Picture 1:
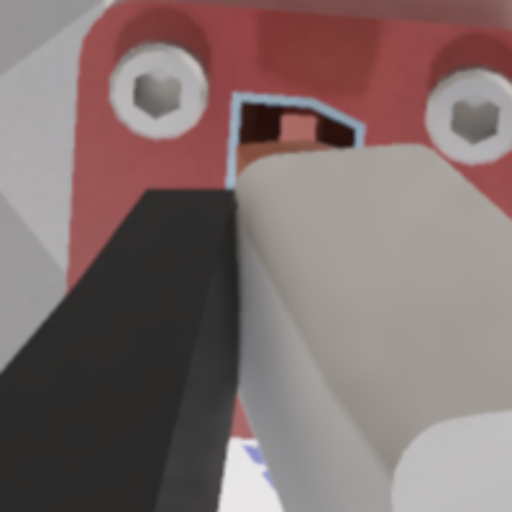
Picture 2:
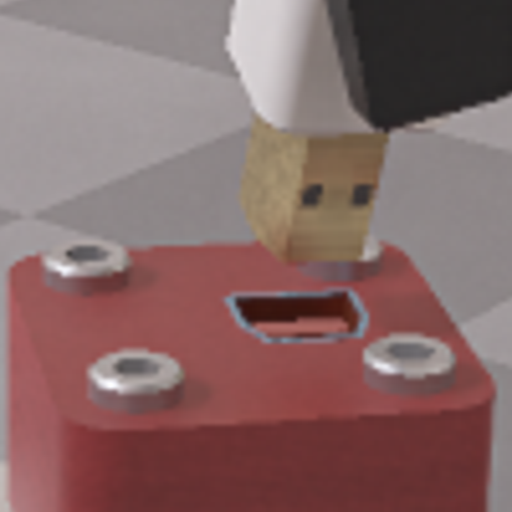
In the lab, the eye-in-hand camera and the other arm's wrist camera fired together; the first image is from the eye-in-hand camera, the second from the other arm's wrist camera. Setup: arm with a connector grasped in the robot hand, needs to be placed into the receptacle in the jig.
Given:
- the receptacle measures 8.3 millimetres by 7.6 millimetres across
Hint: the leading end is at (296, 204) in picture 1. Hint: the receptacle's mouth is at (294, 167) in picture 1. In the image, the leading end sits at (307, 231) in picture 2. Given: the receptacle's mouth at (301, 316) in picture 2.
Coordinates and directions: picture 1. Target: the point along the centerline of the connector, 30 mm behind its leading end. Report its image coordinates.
(441, 422)
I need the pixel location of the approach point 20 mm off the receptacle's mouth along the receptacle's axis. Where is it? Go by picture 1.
(260, 298)
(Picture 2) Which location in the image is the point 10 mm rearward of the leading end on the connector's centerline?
(332, 110)
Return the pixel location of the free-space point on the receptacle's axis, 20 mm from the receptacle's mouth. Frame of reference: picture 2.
(311, 39)
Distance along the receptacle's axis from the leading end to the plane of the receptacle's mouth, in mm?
6.6 mm
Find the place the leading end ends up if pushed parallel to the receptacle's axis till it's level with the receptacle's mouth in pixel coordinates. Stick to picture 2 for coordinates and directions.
(303, 320)
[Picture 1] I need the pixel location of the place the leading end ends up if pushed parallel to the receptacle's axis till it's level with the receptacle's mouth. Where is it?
(304, 168)
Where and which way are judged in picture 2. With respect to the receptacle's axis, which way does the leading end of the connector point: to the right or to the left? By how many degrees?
Left, 8°
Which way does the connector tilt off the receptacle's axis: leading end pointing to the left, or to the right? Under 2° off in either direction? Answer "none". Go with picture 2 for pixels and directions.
Left
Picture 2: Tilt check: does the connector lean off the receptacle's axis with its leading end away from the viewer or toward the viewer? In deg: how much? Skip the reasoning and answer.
Away, 14°
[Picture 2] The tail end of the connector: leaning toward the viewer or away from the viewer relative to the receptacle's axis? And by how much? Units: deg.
Toward, 14°
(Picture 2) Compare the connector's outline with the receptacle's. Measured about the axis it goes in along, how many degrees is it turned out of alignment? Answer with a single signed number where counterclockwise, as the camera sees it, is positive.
+5 degrees
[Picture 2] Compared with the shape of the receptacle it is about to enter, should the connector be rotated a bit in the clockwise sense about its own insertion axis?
Yes
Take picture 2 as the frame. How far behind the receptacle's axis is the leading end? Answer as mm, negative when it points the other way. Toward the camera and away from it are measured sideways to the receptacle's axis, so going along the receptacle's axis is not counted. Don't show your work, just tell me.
-0.6
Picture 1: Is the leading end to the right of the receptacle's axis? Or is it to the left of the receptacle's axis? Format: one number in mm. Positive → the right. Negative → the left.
0.7
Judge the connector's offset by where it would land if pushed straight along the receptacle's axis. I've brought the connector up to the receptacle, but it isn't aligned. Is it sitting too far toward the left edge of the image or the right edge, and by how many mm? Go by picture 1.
The right edge, 0.7 mm
